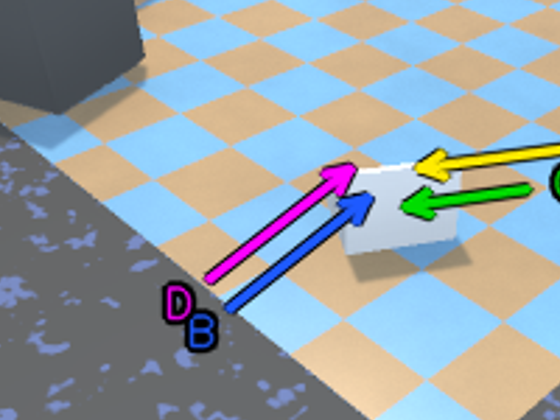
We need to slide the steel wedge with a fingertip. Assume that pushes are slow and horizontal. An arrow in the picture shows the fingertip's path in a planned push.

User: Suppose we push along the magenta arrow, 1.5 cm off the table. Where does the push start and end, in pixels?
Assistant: From [209, 279] to [350, 169]

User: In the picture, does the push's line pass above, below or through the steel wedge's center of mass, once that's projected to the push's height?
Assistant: Above it

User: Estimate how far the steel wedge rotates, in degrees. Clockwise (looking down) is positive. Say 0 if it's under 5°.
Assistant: 28
